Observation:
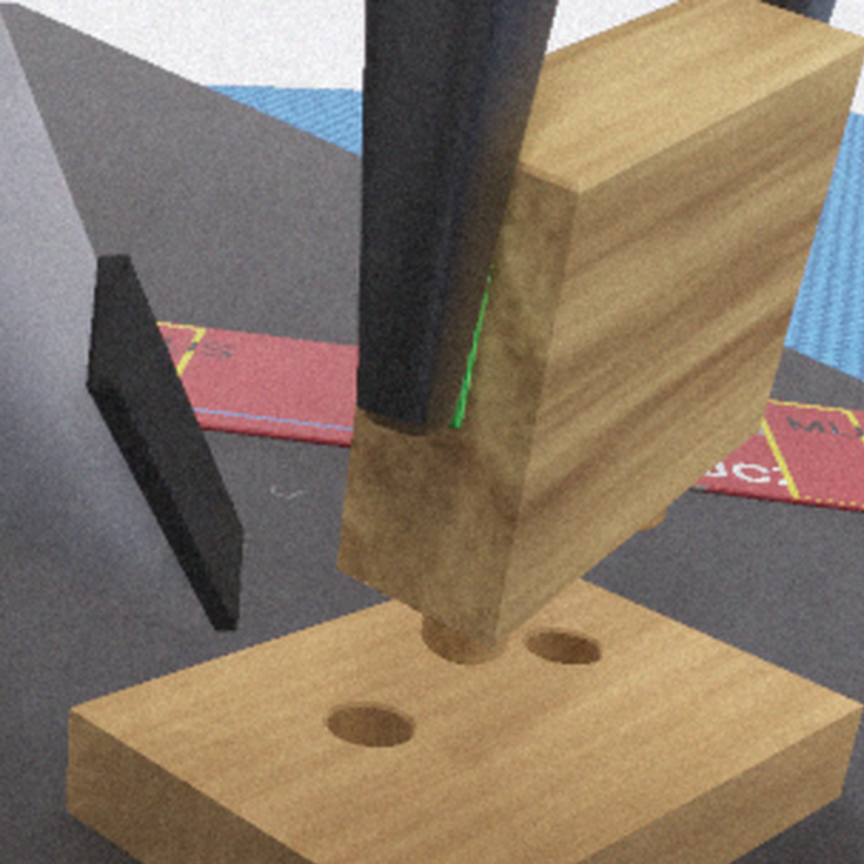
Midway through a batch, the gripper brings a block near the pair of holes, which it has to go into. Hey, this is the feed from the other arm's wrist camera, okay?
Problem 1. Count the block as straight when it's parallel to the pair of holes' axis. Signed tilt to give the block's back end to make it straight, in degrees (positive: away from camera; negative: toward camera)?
+12°
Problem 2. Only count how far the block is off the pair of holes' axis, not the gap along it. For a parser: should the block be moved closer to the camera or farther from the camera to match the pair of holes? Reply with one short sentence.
It should be moved farther from the camera.
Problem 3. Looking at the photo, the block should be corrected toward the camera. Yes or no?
No
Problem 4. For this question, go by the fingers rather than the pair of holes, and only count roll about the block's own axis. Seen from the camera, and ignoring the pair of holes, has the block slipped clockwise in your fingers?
Yes
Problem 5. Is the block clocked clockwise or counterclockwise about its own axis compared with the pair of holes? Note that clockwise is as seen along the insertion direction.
Counterclockwise
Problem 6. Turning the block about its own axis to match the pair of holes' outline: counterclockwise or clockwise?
Clockwise
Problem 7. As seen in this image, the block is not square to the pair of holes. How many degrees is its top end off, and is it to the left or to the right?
2 degrees, to the right
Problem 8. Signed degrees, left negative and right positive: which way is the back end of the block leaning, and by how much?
+2°
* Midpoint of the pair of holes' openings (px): (473, 682)
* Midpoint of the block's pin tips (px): (549, 573)
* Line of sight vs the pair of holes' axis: 64°
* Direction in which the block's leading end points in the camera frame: [-0.13, 0.77, 0.62]
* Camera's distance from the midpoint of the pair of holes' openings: 17.2 cm
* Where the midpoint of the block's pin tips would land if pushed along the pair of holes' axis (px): (528, 701)
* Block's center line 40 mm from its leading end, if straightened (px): (621, 136)
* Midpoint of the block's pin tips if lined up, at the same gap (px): (491, 554)
